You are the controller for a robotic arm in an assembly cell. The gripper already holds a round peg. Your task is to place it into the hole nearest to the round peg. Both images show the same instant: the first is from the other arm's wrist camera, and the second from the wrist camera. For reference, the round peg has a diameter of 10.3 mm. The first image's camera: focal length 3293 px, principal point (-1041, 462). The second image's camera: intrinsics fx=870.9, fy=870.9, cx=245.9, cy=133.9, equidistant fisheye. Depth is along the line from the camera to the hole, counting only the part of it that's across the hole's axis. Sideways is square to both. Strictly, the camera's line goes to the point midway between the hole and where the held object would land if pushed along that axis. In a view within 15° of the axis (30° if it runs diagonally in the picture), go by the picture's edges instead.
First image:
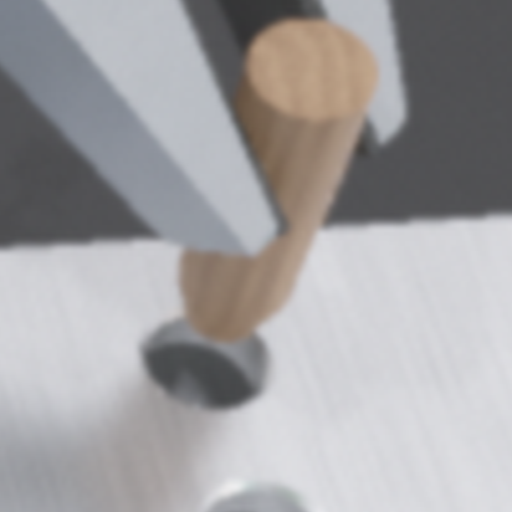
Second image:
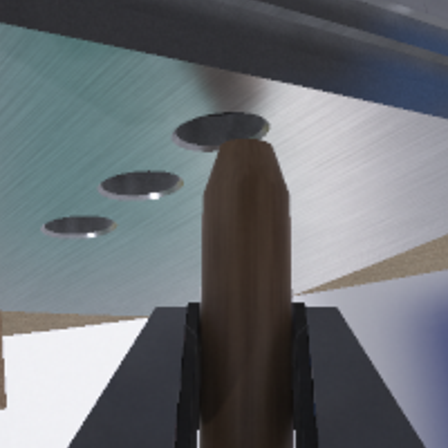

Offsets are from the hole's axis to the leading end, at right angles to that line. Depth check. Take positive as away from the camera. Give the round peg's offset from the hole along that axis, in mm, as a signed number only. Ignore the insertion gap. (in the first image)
+3.1

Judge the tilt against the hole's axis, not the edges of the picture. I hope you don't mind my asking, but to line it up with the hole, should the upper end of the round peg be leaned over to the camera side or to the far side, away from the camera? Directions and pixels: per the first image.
Far side

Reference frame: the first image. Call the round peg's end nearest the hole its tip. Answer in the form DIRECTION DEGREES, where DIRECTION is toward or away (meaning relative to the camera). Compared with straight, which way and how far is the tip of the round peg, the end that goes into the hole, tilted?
away 7

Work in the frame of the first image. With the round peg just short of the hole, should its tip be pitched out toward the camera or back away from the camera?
Out toward the camera

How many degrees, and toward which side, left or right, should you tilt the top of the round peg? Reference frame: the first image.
2 degrees, right

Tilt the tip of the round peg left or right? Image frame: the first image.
Left

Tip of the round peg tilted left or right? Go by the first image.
Right
